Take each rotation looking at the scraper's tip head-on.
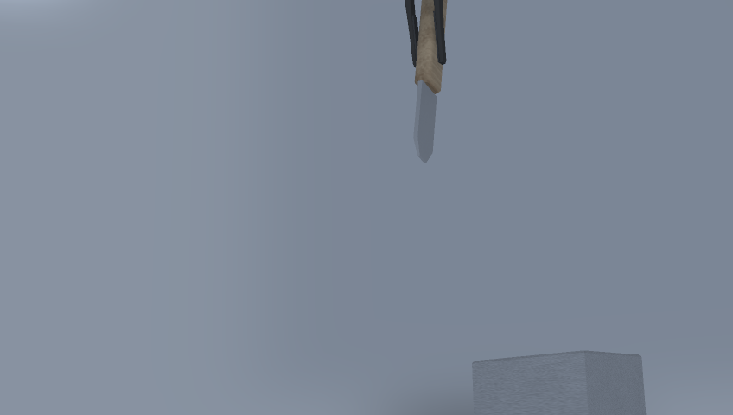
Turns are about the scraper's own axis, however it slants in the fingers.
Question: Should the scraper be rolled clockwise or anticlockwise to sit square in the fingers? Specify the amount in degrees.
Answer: clockwise, 9°
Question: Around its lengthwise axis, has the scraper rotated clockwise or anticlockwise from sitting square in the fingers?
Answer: anticlockwise
